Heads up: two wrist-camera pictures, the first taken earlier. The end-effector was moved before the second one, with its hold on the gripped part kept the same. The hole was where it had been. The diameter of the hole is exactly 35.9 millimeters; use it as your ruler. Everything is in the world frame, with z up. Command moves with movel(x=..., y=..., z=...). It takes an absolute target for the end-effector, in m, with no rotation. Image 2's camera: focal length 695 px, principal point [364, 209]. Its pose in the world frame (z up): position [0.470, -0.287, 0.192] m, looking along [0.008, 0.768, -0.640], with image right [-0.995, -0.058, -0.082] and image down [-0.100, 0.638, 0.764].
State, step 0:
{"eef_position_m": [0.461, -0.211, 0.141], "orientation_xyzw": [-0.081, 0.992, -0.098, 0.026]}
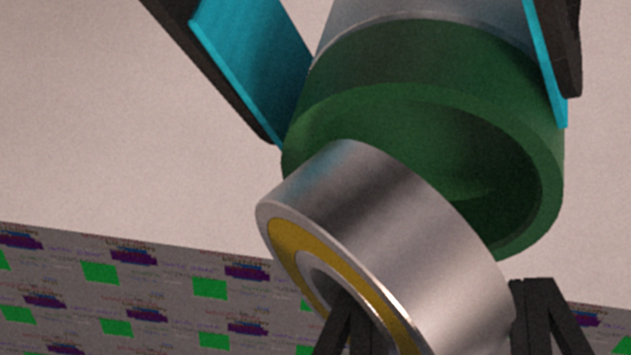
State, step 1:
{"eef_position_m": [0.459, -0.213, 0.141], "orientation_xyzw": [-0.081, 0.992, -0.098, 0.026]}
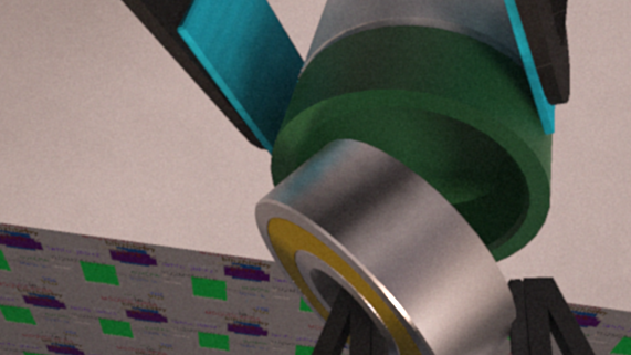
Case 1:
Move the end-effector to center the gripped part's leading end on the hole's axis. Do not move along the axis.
movel(x=0.461, y=-0.207, z=0.140)

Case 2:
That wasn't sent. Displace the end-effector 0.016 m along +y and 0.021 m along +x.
movel(x=0.480, y=-0.197, z=0.141)
